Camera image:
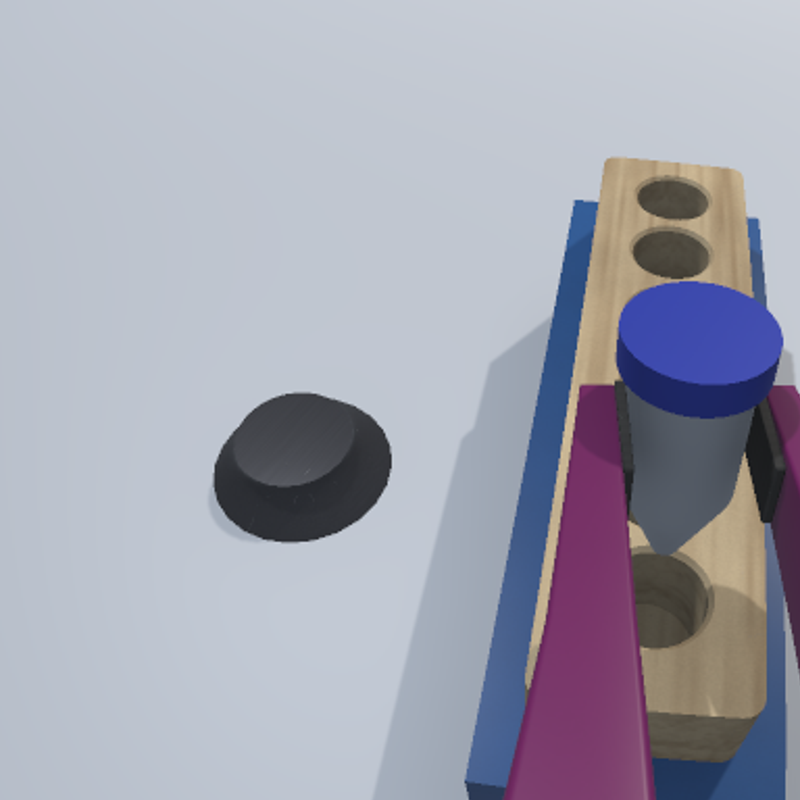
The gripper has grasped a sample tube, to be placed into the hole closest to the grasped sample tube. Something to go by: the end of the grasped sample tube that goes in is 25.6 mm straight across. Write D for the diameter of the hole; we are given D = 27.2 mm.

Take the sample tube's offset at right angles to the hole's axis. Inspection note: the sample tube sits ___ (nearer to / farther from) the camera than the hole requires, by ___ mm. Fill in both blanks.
Farther from, 6 mm
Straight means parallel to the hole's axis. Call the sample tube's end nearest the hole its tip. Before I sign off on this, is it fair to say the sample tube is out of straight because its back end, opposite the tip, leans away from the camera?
Yes
